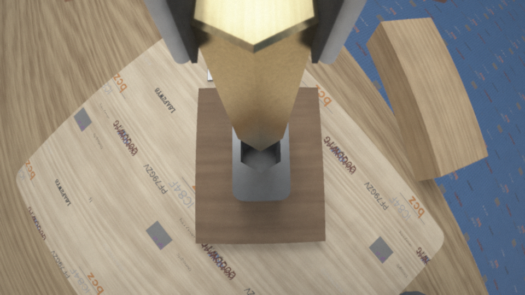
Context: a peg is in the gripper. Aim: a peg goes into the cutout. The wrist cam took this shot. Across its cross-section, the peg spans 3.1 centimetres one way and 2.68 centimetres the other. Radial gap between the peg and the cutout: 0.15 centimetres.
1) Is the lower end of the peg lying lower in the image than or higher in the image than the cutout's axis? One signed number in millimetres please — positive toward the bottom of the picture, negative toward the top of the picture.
-6

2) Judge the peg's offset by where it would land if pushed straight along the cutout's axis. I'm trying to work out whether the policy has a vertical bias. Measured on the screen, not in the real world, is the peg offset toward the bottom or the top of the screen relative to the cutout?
Top

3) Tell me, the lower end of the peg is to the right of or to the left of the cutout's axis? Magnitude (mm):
Left, 1 mm

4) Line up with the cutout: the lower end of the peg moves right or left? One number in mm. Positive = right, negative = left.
1

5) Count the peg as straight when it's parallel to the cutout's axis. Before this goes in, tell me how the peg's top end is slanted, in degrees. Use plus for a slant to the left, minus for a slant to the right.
+2°

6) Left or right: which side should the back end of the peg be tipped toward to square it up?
Right

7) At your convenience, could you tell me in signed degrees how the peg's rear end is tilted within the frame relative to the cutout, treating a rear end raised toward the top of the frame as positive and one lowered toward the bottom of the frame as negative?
-2°
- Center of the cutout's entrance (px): (260, 150)
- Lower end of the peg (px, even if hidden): (260, 126)
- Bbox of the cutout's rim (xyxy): [240, 129, 280, 171]
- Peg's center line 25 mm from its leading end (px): (259, 114)

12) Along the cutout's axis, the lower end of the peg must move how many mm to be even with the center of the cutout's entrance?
Hard to tell from nearly end-on: roughly 22 to 45 mm. A side view would settle it.
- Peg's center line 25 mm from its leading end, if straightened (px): (261, 113)
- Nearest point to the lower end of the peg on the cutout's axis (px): (262, 136)
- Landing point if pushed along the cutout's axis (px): (259, 141)
